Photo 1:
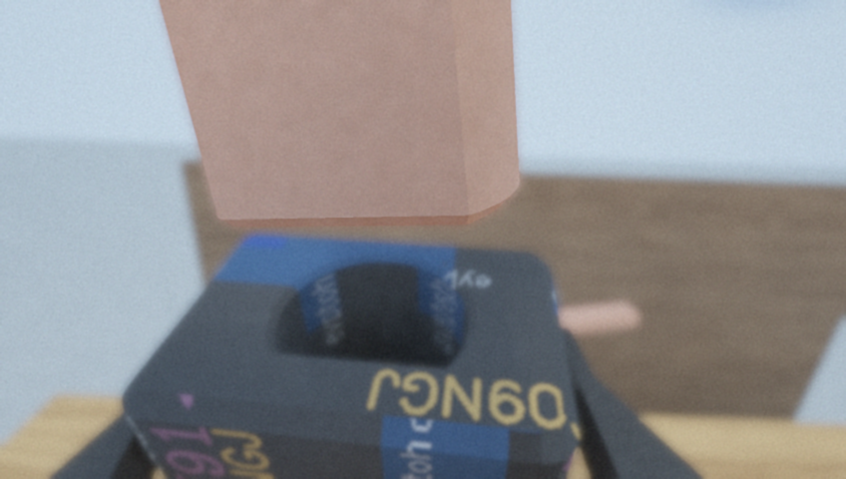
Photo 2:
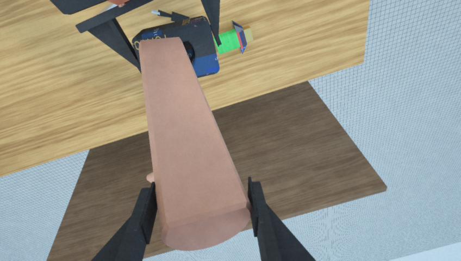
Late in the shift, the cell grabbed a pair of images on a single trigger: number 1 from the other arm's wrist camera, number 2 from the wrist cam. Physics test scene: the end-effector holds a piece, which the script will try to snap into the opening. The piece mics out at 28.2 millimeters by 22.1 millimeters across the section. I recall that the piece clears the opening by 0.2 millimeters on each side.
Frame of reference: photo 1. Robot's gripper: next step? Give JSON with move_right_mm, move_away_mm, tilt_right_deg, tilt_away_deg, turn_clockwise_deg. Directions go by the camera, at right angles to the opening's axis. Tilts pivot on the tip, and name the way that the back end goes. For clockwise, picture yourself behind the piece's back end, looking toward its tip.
{"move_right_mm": -1.3, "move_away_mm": 11.7, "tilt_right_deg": 4, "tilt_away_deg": -16, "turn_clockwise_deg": -10}

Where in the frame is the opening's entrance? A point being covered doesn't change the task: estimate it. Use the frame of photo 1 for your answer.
[372, 313]

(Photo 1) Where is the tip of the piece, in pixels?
[373, 204]

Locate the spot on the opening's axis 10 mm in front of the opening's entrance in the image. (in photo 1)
[367, 259]

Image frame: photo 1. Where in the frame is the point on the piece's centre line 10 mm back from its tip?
[356, 97]

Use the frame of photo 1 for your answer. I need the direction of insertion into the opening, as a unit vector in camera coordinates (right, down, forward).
[0.01, 0.83, 0.56]

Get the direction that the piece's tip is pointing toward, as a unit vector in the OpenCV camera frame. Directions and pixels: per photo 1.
[0.11, 0.94, 0.33]

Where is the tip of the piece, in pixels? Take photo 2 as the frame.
[161, 50]

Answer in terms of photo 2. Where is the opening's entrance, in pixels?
[175, 55]

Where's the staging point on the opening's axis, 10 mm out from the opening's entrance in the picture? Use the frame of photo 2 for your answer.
[175, 59]

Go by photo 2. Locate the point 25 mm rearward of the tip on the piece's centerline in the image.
[166, 68]

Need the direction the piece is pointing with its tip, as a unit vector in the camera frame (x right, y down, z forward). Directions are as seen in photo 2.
[-0.31, -0.65, 0.69]

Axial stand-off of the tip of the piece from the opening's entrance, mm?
25 mm

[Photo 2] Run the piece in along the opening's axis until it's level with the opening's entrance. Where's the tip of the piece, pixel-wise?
[165, 42]

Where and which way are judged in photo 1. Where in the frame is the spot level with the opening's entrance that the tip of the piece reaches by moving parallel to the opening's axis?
[387, 375]
